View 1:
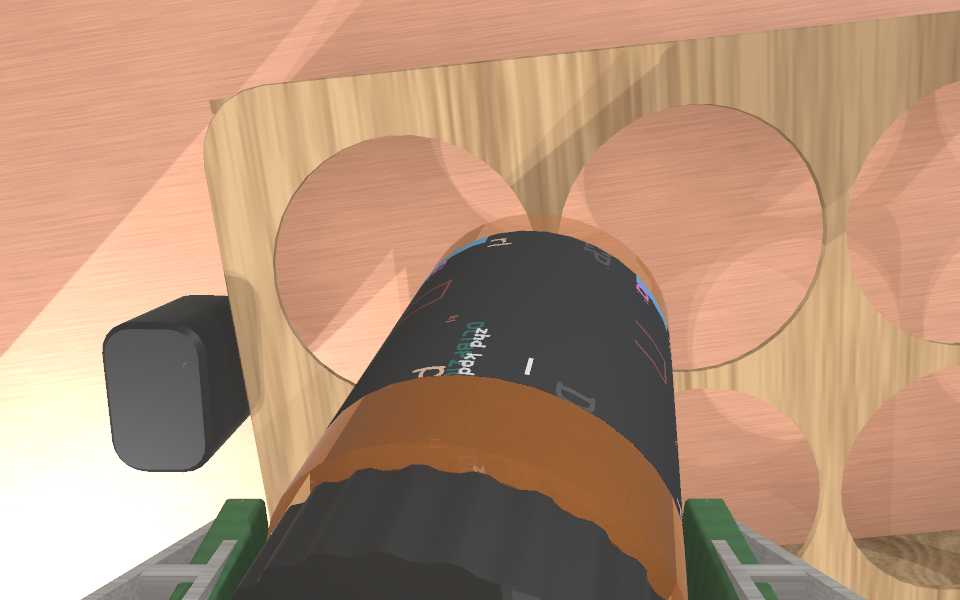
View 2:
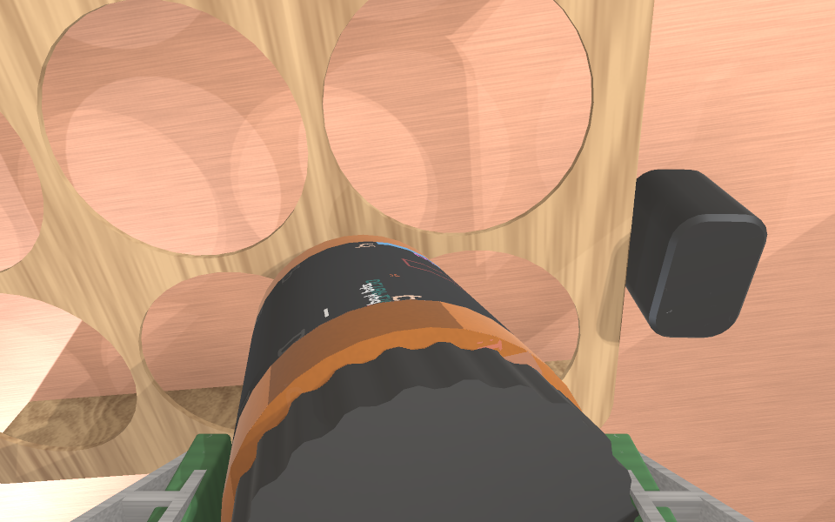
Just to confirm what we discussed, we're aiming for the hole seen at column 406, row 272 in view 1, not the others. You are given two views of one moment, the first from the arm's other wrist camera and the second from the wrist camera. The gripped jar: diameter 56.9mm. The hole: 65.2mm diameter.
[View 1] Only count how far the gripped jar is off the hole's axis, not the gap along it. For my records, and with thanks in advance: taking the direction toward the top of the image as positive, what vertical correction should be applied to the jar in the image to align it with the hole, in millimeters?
+11 mm
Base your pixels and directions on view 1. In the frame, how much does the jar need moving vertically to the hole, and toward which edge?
11 mm, toward the top edge
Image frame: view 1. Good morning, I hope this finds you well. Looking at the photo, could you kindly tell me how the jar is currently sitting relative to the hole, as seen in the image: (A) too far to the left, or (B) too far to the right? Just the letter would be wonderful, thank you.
B
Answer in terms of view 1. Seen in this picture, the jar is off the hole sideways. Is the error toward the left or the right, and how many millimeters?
Toward the right, 32 mm
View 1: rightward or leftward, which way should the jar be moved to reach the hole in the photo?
leftward
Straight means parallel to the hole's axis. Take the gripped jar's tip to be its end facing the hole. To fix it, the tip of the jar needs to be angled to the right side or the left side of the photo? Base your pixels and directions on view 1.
It needs to be angled to the left side.
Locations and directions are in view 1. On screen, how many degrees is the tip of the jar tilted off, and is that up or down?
16.2°, up
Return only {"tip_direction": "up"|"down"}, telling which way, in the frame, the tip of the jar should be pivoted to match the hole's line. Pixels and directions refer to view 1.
{"tip_direction": "down"}
